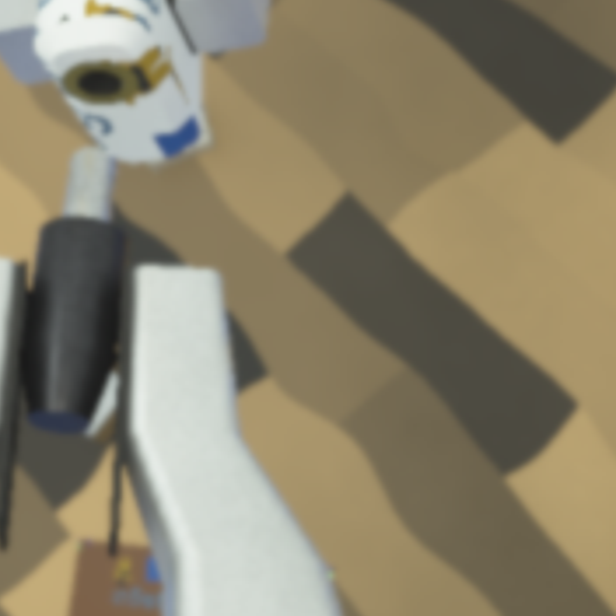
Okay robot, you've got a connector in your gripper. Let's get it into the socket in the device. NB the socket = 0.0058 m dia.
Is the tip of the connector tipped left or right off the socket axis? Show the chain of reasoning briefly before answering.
Tip at (95, 155)
30 mm back along its center line: (62, 400)
If it were straight, that would be at (79, 401)
The difference has a component of 16.7 px left
At about 9.63 px/mm, that's 16.7 / 9.63 = 1.7 mm
Its back end leans asin(1.7 / 30) = 3° that way, so its tip points right
Answer: Right
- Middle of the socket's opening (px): (100, 83)
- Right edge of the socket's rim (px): (123, 84)
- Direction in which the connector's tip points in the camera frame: [0.10, -0.81, 0.57]
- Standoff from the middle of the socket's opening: 10.5 mm
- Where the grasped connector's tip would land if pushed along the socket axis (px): (100, 82)
